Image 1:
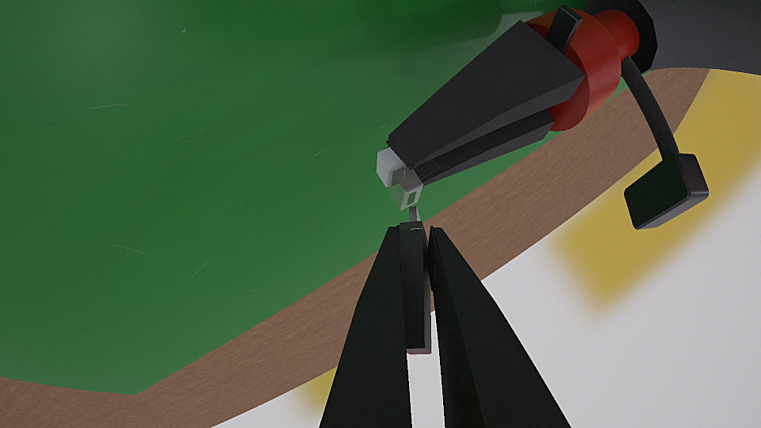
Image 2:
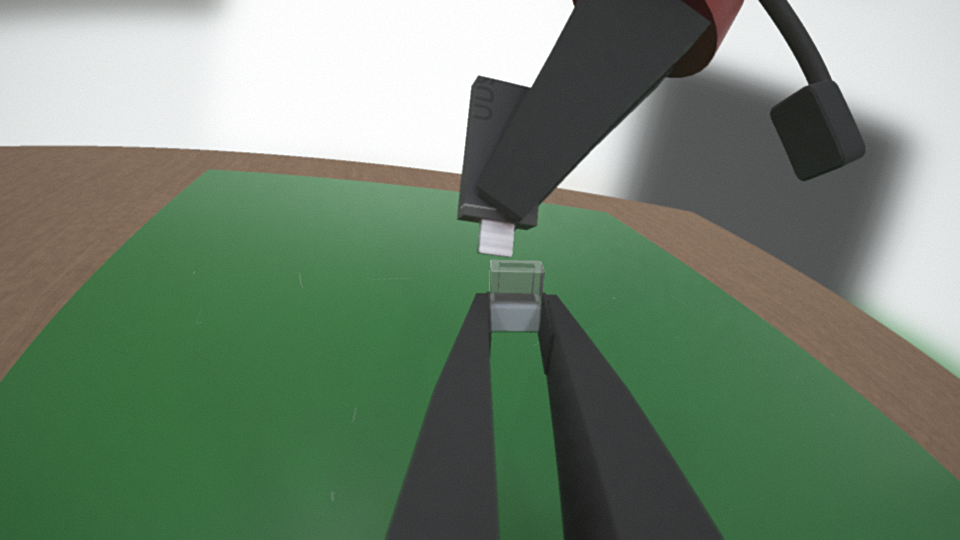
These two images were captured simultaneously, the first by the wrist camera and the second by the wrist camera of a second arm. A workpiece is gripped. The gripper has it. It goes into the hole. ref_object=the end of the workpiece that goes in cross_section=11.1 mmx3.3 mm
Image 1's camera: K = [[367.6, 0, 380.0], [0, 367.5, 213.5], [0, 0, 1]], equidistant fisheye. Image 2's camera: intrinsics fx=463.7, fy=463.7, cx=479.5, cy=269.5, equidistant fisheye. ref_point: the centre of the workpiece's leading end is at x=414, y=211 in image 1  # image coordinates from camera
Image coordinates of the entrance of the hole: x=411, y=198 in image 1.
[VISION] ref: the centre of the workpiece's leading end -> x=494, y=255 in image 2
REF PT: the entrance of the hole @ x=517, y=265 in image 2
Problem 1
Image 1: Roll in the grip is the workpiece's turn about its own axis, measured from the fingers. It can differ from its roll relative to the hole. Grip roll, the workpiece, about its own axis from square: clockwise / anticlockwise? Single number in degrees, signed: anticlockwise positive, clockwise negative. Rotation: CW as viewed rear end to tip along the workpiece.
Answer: 14

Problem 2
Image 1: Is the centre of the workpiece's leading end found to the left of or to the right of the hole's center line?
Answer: left

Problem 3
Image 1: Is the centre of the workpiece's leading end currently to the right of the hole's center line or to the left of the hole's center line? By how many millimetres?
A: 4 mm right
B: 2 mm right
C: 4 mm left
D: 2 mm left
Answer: D

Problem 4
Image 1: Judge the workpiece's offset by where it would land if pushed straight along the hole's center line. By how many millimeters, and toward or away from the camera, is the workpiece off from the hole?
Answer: 7 mm away from the camera.

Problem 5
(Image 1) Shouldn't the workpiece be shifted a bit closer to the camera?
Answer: Yes

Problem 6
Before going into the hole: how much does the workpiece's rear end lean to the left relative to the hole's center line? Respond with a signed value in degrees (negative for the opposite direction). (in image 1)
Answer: 27

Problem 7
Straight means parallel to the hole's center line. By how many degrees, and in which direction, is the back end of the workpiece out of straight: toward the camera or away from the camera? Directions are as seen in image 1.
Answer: 14°, toward the camera

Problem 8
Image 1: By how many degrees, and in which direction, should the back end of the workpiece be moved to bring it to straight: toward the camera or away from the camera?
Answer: 14°, away from the camera

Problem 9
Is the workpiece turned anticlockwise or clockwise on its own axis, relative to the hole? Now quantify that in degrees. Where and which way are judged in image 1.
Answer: anticlockwise, 14 degrees

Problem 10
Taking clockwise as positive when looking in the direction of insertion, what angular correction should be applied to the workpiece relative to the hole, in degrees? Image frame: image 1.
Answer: 14°

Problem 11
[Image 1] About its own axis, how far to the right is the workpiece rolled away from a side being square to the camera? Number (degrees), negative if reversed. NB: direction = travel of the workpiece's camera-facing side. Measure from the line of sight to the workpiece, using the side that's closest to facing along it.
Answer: -8
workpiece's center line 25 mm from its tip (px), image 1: x=415, y=265
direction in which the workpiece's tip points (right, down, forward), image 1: [0.02, -0.89, 0.45]
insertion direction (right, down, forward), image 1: [-0.48, -0.81, 0.33]
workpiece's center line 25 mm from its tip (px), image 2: x=500, y=181
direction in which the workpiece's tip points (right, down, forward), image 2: [-0.09, 0.99, -0.11]
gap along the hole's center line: 4 mm
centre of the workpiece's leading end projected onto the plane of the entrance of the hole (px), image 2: x=493, y=265
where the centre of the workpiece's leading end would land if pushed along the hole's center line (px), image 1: x=410, y=205

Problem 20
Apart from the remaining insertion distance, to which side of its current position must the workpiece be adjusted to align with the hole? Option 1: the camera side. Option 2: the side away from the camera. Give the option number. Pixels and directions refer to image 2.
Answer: 2

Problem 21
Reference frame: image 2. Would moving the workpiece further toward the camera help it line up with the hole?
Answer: No
